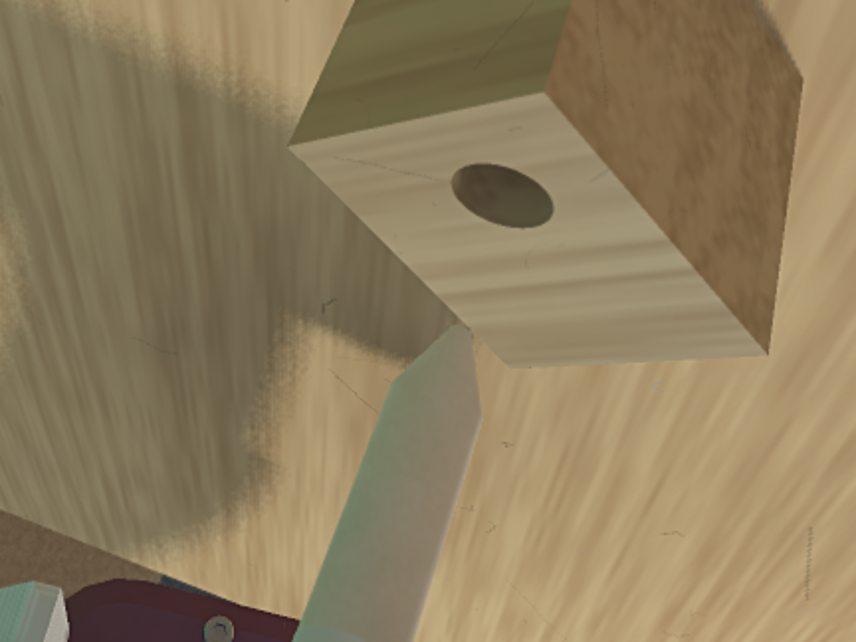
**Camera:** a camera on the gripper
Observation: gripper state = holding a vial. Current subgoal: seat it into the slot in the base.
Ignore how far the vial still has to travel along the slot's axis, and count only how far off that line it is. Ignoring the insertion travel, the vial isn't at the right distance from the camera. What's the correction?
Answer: Bring it closer to the camera.

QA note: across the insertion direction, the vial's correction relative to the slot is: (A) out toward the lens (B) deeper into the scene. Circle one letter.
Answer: A

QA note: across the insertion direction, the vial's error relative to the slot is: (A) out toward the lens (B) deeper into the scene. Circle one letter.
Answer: B

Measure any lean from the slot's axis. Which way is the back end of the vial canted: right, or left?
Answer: It's canted left.

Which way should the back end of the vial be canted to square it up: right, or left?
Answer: It should be canted right.

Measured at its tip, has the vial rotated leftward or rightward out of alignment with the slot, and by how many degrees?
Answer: Rightward, 2°

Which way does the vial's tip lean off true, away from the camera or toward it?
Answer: Away
